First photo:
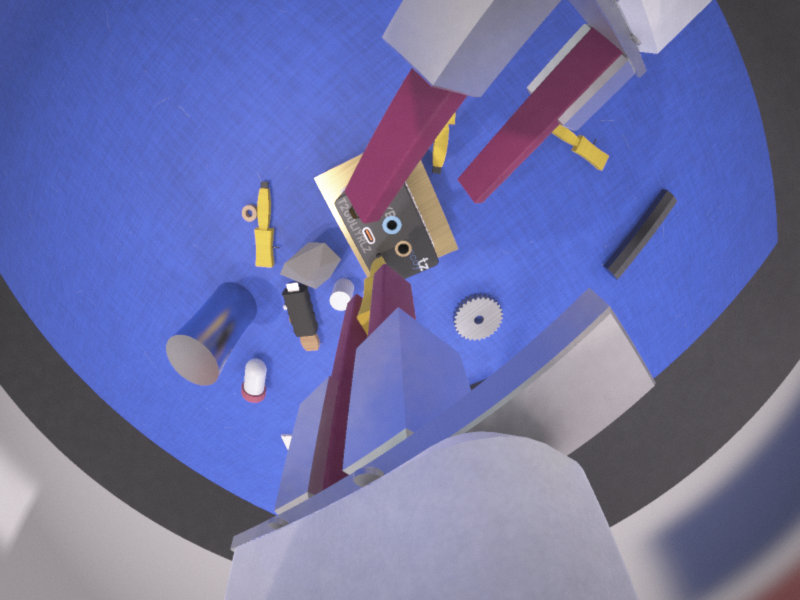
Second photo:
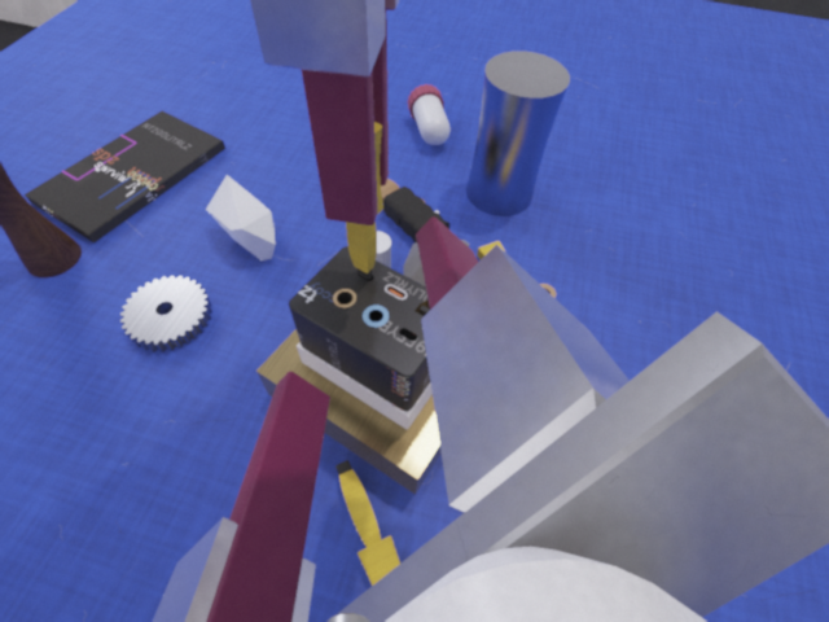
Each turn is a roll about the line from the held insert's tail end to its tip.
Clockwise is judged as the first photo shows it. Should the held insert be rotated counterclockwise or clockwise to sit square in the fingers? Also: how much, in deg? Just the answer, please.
Counterclockwise, 23.6°

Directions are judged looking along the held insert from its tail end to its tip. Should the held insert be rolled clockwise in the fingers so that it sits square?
No
